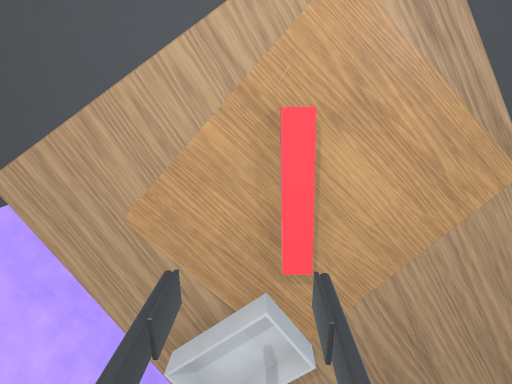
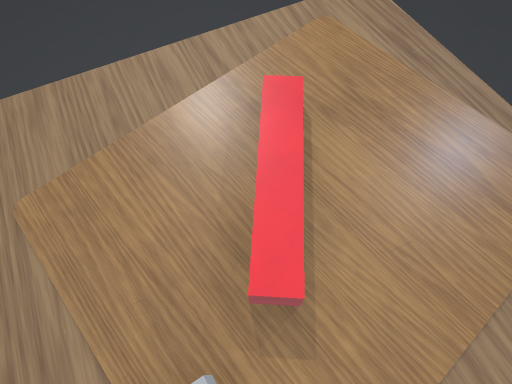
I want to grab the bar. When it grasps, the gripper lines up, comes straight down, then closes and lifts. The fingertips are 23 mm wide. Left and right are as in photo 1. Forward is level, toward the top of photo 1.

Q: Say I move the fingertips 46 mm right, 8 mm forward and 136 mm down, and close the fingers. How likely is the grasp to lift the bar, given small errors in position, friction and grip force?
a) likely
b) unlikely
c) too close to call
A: b

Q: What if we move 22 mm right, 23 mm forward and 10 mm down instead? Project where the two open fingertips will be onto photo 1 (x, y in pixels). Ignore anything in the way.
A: (219, 242) and (350, 243)

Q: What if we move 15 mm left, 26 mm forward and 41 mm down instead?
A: (173, 217) and (282, 218)

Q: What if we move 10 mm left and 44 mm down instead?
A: (184, 249) and (288, 250)

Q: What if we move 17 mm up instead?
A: (171, 306) and (318, 309)

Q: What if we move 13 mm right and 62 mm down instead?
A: (219, 238) and (316, 239)

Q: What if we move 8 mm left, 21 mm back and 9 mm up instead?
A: (164, 329) and (298, 332)

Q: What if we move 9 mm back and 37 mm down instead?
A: (196, 266) and (303, 267)
